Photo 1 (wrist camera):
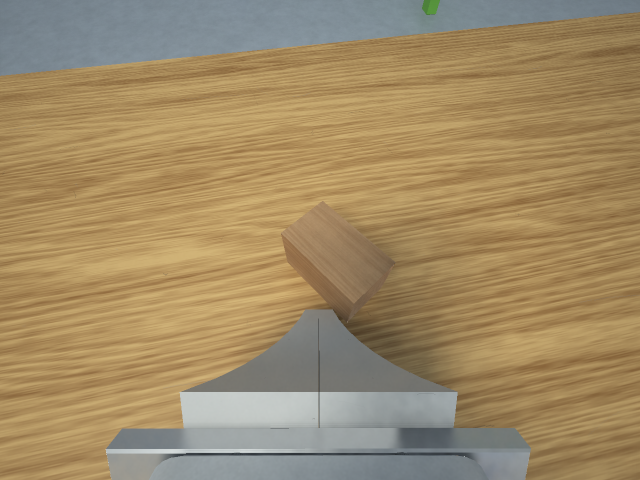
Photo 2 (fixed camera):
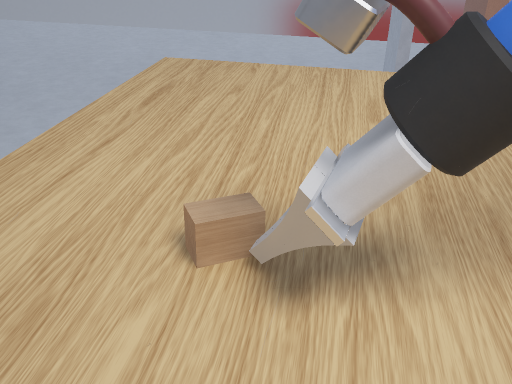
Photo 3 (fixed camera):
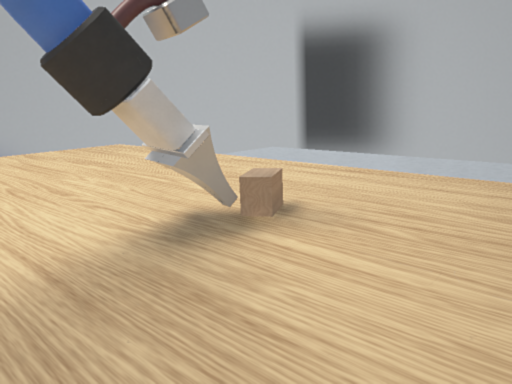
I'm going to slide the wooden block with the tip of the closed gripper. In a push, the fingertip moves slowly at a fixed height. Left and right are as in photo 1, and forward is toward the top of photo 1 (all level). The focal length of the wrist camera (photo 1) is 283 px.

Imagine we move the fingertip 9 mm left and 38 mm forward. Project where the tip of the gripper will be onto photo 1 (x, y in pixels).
[303, 250]

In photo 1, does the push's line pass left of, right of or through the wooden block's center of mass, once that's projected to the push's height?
Left of it

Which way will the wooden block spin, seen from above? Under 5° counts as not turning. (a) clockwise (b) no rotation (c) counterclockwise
a
